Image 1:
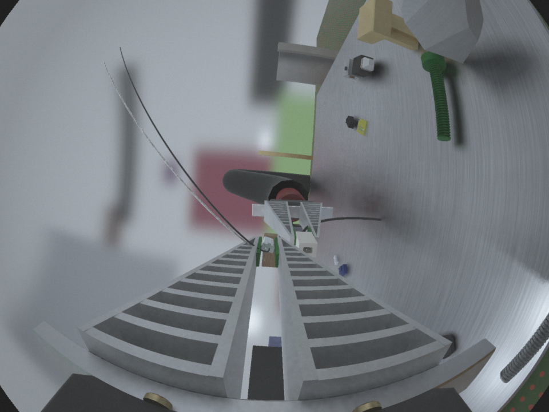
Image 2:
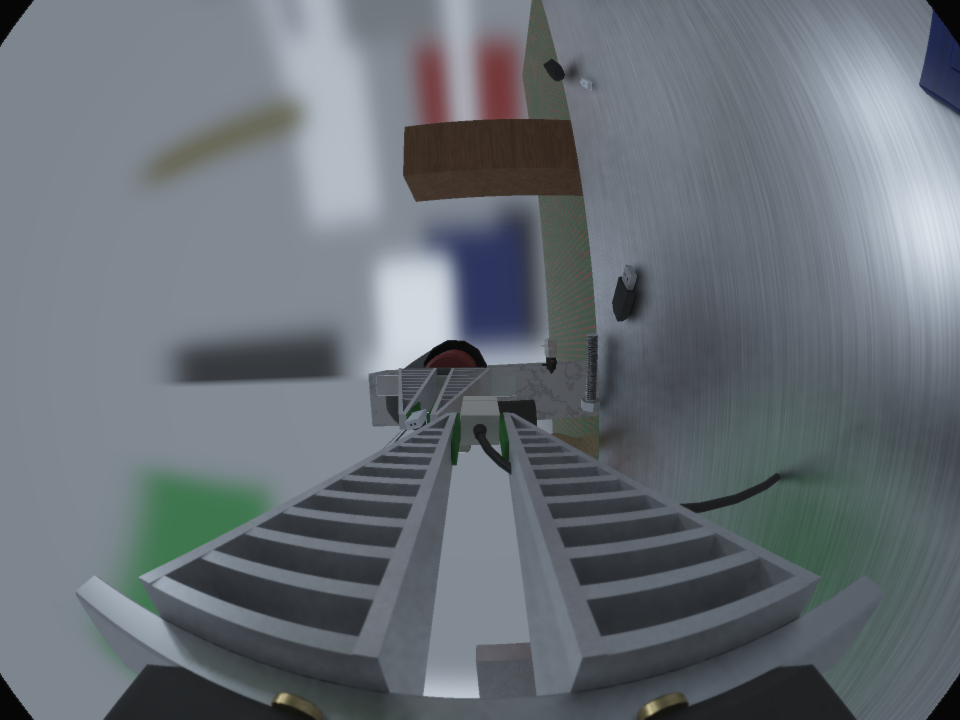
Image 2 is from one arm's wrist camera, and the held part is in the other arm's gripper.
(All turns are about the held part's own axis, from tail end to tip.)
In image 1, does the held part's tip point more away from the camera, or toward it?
Away
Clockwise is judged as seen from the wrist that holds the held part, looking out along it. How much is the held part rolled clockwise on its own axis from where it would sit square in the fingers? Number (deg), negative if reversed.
16
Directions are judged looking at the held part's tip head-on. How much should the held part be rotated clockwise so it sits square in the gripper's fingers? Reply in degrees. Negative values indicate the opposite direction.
16
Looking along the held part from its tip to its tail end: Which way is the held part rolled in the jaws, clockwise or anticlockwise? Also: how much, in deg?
Anticlockwise, 16°
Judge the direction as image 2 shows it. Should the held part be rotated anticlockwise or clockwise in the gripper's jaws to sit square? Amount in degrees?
Clockwise, 16°
